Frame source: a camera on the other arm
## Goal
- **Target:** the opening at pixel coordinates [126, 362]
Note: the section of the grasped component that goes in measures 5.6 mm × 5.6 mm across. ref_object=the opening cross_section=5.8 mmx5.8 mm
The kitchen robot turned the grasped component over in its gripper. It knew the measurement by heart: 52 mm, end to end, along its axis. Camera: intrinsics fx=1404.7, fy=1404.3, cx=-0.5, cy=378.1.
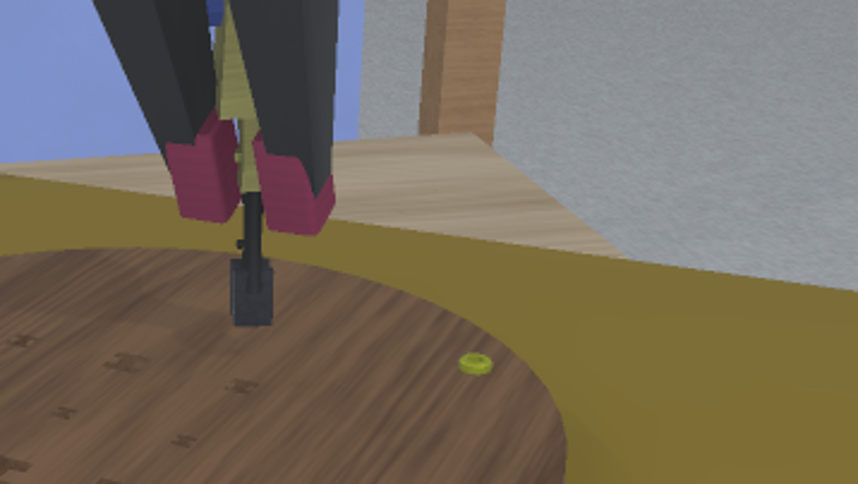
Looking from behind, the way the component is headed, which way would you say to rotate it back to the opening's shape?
Clockwise.
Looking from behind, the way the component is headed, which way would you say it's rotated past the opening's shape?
Counterclockwise.
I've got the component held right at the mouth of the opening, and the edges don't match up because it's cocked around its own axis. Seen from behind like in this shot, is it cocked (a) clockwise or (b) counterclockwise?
b
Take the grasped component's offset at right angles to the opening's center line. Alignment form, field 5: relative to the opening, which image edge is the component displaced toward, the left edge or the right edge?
Right edge
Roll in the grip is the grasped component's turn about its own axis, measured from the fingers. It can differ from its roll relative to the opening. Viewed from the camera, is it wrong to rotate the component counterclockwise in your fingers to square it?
Yes
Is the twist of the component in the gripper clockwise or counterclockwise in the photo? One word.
counterclockwise
